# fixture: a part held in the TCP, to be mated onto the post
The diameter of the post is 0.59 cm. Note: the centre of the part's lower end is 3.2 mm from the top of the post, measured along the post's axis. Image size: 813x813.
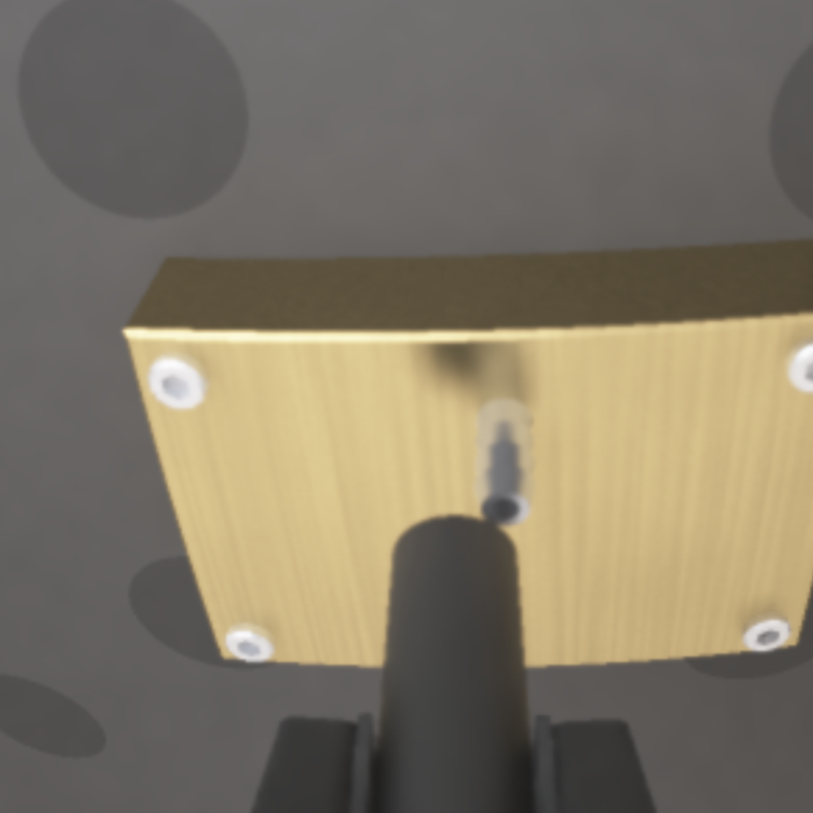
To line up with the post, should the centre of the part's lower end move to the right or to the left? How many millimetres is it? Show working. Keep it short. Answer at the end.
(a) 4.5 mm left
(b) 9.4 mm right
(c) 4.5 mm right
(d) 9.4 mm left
Leading end at (454, 556), post at (504, 509)
Gap along the axis ≈ 3.2 mm
Pushed straight on, it lands at (456, 532)
Its miss has a component of 48.0 px to the left
Scale that way ≈ 10.67 px/mm
Offset = 48.0 / 10.67 = 4.5 mm
Answer: c
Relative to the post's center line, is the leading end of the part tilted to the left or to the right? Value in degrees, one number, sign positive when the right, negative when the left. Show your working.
Leading end at (454, 556)
20 mm back along its center line: (454, 727)
If it were straight, that would be at (445, 732)
The difference has a component of 8.8 px to the right
At about 12.91 px/mm, that's 8.8 / 12.91 = 0.7 mm
Its tail end leans asin(0.7 / 20) = 2° that way, so its leading end points to the left
Answer: -2
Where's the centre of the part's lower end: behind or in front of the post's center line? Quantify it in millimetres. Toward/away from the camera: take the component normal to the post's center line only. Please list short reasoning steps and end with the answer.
Leading end at (454, 556), post at (504, 509)
Gap along the axis ≈ 3.2 mm
Pushed straight on, it lands at (456, 532)
Its miss has a component of 24.6 px away from the viewer
Scale that way ≈ 7.26 px/mm
Offset = 24.6 / 7.26 = 3.4 mm
Answer: 3.4 mm behind
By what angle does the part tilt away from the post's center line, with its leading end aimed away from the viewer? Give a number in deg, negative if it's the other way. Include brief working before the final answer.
Leading end at (454, 556)
20 mm back along its center line: (454, 727)
If it were straight, that would be at (445, 732)
The difference has a component of 5.4 px toward the viewer
At about 6.5 px/mm, that's 5.4 / 6.5 = 0.8 mm
Its tail end leans asin(0.8 / 20) = 2° that way, so its leading end points away from the viewer
Answer: 2
